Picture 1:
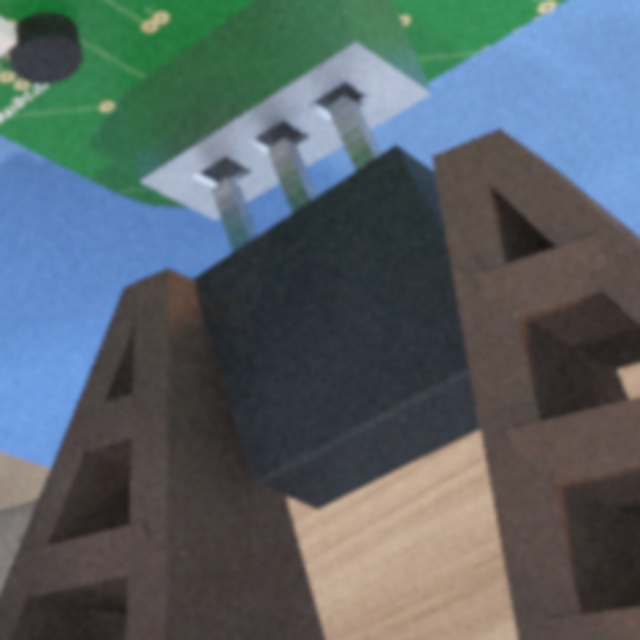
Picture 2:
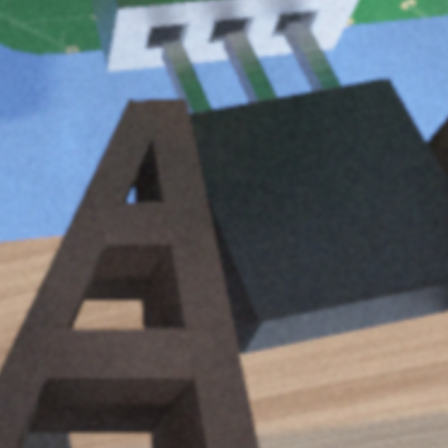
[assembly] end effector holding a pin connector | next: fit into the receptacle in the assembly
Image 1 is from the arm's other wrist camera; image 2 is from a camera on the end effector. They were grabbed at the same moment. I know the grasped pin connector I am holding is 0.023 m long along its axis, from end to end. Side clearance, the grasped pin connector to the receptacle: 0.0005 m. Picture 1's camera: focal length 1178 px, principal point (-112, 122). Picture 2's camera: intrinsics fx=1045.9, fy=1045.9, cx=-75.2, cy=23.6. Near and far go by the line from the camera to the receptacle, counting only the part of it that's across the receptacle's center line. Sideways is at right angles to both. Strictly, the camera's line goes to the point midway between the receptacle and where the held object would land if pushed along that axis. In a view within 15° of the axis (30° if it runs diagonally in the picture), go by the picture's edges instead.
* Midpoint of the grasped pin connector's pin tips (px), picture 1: (282, 148)
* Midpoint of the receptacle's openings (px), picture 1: (279, 139)
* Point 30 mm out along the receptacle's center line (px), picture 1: (406, 569)
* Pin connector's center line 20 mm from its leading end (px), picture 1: (382, 393)
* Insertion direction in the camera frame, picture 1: [-0.02, -0.77, 0.63]
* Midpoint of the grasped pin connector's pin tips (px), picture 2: (233, 38)
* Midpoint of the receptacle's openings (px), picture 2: (230, 30)
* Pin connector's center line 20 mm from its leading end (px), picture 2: (346, 271)
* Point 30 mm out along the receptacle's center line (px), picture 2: (357, 422)
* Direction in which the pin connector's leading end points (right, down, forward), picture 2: [-0.20, -0.77, 0.61]
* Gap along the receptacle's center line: 0.8 mm
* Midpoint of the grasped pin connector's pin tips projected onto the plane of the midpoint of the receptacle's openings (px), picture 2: (230, 30)
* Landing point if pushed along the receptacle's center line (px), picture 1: (279, 139)
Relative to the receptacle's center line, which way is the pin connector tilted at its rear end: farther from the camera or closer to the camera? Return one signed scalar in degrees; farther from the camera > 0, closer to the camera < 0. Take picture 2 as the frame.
0
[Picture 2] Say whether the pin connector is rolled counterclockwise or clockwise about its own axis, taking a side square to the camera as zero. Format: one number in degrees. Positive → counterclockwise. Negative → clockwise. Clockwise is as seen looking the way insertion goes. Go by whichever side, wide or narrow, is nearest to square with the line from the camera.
-26
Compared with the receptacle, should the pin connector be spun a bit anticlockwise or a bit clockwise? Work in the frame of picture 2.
anticlockwise
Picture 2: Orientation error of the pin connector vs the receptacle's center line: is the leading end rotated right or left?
Left
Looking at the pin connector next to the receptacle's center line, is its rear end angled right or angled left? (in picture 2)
Right
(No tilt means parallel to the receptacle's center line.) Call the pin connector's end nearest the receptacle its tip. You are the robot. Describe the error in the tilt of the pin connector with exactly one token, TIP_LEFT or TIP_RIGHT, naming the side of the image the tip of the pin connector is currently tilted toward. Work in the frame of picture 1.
TIP_LEFT
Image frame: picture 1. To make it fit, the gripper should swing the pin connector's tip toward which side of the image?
Right
